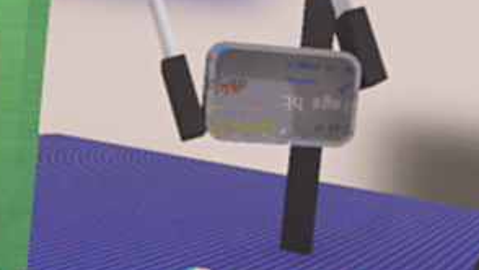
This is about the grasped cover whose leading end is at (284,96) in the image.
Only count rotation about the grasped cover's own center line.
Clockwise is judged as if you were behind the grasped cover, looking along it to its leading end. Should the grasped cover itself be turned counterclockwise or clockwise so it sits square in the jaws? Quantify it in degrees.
20° clockwise
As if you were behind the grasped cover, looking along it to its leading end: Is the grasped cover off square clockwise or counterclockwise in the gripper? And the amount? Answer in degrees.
20° counterclockwise
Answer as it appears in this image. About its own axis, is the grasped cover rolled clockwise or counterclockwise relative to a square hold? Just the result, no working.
Clockwise
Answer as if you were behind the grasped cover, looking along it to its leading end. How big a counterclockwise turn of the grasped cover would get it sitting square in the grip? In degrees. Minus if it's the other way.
-20
